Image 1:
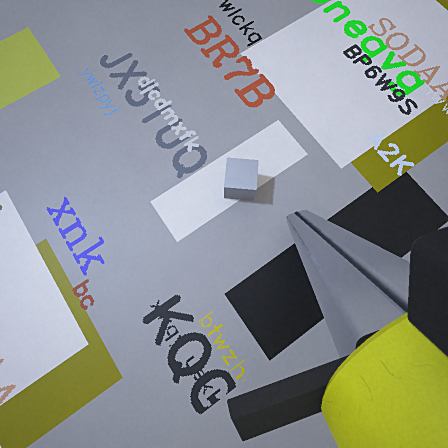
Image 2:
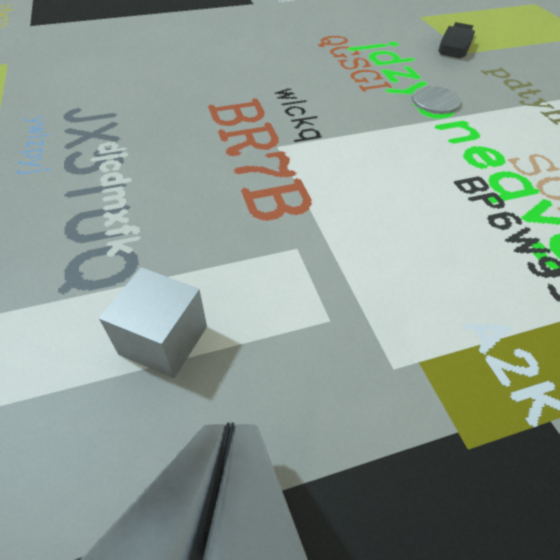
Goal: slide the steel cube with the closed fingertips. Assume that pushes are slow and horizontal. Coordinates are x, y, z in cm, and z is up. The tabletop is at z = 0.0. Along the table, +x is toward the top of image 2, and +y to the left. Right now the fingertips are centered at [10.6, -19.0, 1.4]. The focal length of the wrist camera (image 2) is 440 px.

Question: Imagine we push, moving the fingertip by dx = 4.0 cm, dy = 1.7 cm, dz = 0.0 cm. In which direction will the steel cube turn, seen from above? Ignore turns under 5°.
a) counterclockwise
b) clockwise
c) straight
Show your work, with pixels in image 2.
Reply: The push goes from [230, 432] to [183, 300].
In image 2, it goes mostly up.
The center of mass is at [157, 322]. Projected to the push's height, it's at [155, 316].
The push's line passes right of the center of mass.
Pushing up, right of the center of mass, turns it counterclockwise.
Answer: a

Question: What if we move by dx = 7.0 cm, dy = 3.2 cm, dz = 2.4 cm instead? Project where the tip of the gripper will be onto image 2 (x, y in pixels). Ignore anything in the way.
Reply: [137, 173]

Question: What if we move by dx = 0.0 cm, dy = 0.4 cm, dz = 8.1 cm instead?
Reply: [137, 152]

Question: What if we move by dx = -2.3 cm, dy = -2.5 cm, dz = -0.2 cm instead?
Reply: [340, 541]

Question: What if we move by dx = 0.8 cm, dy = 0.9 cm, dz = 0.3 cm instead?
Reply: [196, 397]

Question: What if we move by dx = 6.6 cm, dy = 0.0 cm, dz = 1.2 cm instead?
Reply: [242, 214]
